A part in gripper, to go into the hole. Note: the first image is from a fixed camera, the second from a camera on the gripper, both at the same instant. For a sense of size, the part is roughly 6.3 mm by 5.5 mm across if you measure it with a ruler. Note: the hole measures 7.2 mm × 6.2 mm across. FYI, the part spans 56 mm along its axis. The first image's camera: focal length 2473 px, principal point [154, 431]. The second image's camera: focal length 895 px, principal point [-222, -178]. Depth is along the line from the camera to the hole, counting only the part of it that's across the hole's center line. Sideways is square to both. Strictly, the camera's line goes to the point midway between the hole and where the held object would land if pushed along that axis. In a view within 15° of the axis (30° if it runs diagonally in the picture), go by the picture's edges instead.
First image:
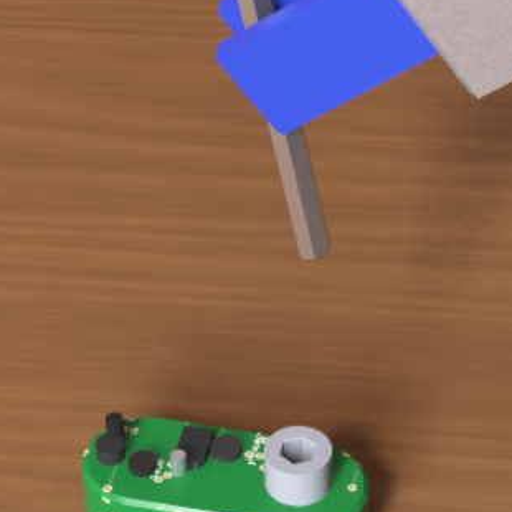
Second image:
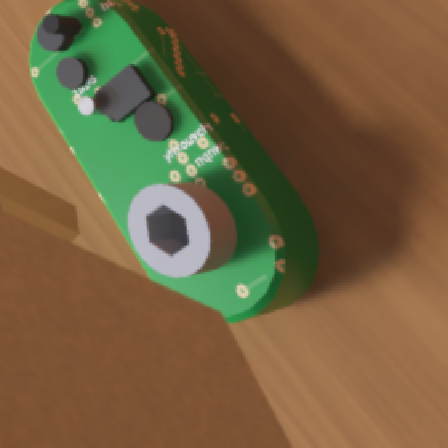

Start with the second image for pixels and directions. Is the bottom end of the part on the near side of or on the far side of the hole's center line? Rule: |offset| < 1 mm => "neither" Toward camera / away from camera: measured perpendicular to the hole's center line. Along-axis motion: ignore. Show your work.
The second image: leading end at [59, 225], hole at [167, 229]
The first image: leading end at [316, 253], hole at [297, 450]
Let g be the gap along the axis, d the offset away from the second image's camera, and s the offset downward in the second image
s ≈ -2.1 mm
In the second image it looks 11.7 mm out along the axis: 0.48 g + 0.88 d + 0.01 s = 11.7
In the first image it looks 35.4 mm out along the axis: 0.7 g - 0.58 d - 0.42 s = 35.4
Solving: g = 41.6 mm, d = -9.4 mm
Final answer: Near side
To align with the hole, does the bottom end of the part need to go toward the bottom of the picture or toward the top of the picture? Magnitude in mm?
Down, 2.1 mm
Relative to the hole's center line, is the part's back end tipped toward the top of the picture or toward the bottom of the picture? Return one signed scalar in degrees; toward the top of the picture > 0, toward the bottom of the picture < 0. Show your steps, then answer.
Leading end at [59, 225]
10 mm back along its center line: [9, 200]
If it were straight, that would be at [7, 230]
The difference has a component of 29.8 px toward the top of the picture
At about 9.88 px/mm, that's 29.8 / 9.88 = 3.0 mm
Its back end leans asin(3.0 / 10) = 17° that way, so its leading end points toward the bottom of the picture
Final answer: 17
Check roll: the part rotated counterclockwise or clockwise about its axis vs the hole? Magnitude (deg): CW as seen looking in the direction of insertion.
Counterclockwise, 12 degrees
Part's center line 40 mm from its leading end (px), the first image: [267, 50]
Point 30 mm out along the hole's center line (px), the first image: [295, 334]
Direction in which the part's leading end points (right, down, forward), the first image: [0.24, 0.84, 0.49]
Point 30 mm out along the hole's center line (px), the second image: [52, 245]
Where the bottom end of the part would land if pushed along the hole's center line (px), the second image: [222, 207]
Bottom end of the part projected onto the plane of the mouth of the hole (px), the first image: [317, 416]
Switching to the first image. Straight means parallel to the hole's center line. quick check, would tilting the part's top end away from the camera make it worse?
yes
